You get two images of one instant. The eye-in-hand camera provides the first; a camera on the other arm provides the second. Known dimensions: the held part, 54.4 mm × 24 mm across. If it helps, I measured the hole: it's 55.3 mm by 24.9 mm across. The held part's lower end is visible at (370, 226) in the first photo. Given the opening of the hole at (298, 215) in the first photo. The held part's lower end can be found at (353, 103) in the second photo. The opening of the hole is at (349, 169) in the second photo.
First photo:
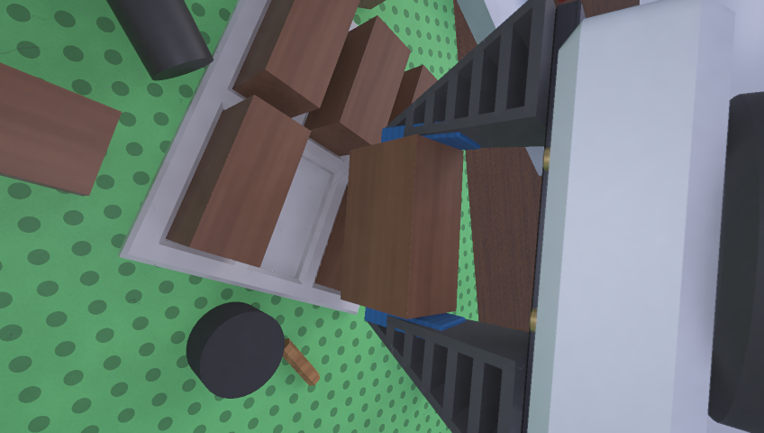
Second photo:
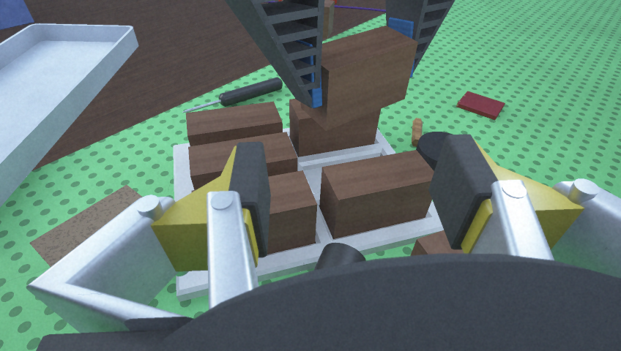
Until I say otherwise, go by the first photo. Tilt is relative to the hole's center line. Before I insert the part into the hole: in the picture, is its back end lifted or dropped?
Lifted

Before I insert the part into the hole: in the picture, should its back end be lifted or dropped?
Dropped

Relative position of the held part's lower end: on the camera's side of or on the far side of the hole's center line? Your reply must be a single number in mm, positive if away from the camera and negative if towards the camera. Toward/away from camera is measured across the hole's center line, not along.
6.5

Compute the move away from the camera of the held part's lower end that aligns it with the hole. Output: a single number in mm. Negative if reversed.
-6.5

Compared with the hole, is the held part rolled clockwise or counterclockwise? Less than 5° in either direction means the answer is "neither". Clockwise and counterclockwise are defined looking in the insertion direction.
Counterclockwise

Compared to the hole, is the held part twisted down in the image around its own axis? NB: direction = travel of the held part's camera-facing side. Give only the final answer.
Yes

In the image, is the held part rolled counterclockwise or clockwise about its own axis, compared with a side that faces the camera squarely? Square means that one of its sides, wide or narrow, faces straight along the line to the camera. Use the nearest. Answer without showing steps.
Clockwise

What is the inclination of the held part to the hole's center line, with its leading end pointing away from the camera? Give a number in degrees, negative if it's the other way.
1
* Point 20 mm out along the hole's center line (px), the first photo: (322, 217)
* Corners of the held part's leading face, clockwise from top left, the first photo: (350, 150), (396, 162), (388, 294), (340, 299)
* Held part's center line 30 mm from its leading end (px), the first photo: (430, 227)
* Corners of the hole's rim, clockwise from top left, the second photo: (302, 164), (381, 150), (398, 174), (313, 191)
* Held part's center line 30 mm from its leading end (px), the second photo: (359, 51)
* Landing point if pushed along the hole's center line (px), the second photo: (346, 162)
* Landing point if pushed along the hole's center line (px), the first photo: (310, 220)

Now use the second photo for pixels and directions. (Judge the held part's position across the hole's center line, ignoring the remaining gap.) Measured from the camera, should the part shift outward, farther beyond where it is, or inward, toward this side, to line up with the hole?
Inward
